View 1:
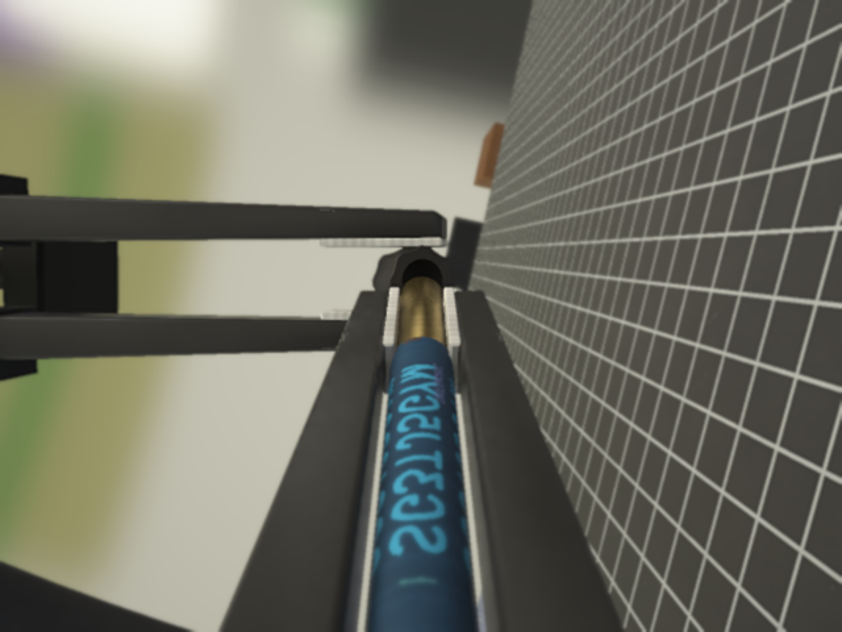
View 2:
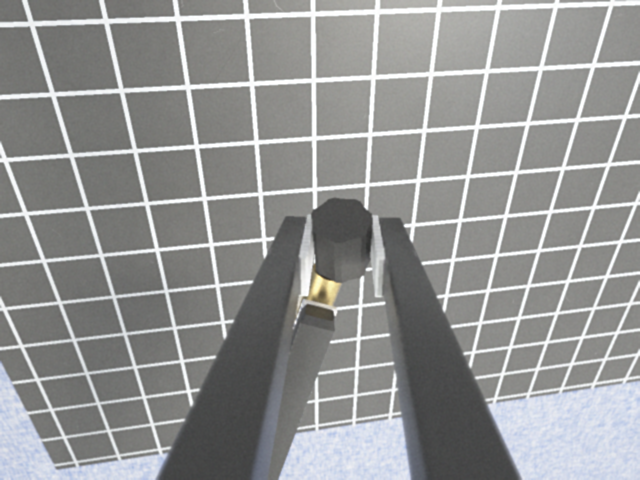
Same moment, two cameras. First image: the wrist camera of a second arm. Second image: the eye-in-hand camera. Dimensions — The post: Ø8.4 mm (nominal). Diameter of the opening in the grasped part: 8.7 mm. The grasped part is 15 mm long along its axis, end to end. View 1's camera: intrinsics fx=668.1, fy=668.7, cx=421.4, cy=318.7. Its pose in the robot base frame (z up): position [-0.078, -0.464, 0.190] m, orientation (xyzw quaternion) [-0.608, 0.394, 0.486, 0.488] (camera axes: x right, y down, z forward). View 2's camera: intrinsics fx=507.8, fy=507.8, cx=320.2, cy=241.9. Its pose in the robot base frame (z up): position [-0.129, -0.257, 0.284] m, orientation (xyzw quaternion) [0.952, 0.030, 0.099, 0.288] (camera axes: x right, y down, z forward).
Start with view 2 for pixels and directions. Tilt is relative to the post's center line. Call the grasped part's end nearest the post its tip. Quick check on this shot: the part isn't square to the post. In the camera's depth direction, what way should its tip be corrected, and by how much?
Toward the camera, 21°
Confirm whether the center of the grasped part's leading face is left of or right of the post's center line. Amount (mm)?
2.1 mm right
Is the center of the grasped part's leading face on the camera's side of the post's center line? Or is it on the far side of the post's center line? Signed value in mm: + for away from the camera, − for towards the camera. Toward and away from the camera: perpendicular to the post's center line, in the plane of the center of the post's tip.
0.5
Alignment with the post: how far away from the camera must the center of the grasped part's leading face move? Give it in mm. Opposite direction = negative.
-0.5
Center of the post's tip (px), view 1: [421, 296]
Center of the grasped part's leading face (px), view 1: [422, 280]
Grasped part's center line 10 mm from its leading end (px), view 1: [409, 279]
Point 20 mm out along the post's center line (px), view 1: [421, 266]
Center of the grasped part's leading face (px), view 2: [342, 260]
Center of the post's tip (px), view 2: [329, 270]
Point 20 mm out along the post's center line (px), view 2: [353, 203]
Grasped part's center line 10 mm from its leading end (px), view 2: [341, 234]
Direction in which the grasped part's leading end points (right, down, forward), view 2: [0.04, 0.65, 0.76]
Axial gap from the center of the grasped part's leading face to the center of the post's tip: 3.8 mm
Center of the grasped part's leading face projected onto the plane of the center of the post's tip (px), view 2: [337, 272]
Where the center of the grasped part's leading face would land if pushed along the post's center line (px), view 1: [422, 286]
